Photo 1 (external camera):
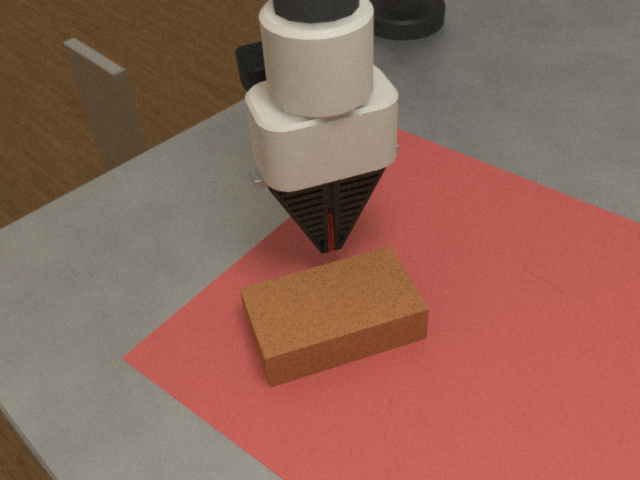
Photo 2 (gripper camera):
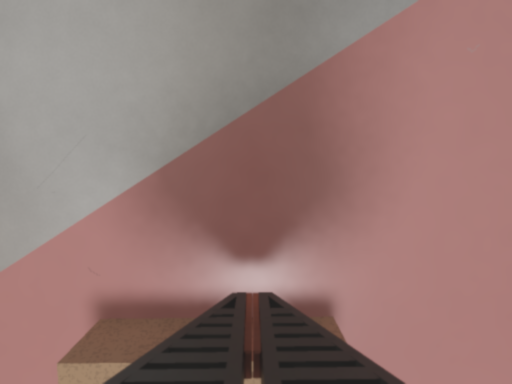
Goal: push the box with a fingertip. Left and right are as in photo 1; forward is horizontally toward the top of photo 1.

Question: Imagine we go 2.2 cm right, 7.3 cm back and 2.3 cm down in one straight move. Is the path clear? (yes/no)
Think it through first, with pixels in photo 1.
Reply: Path of the gripper's tip: (329, 247) to (368, 354)
Height above the table: 2.3 cm to -0.1 cm
After 1.5 cm, a finger hits the box at (324, 264).
Answer: no
